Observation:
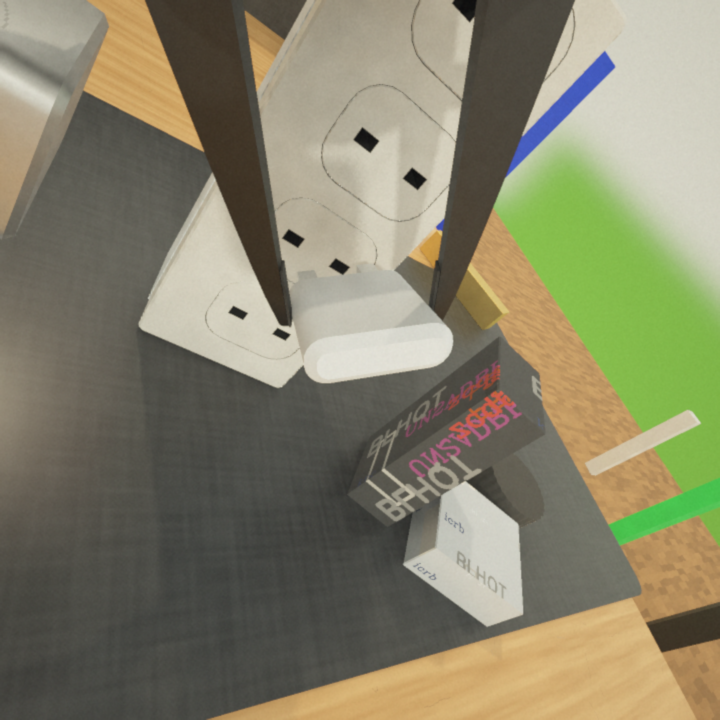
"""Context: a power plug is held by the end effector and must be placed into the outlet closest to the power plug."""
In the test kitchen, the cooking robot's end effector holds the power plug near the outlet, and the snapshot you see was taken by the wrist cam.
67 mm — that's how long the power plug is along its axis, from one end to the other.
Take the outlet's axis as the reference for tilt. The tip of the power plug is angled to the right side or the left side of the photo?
It is angled to the left side.
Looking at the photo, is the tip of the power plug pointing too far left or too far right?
It's pointing too far left.
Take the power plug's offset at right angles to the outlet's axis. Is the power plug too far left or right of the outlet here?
right
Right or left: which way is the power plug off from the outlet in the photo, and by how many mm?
Right, 7 mm
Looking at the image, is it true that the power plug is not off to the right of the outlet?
No
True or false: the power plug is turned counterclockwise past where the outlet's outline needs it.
True
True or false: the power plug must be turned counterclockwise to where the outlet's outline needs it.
False
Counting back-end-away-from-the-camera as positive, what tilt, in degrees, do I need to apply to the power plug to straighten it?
16 degrees
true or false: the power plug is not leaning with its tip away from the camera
false
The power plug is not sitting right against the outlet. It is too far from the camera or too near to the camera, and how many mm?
Too near to the camera, by 2 mm.
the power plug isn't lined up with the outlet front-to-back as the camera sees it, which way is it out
forward, toward the camera
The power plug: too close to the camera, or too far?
Too close
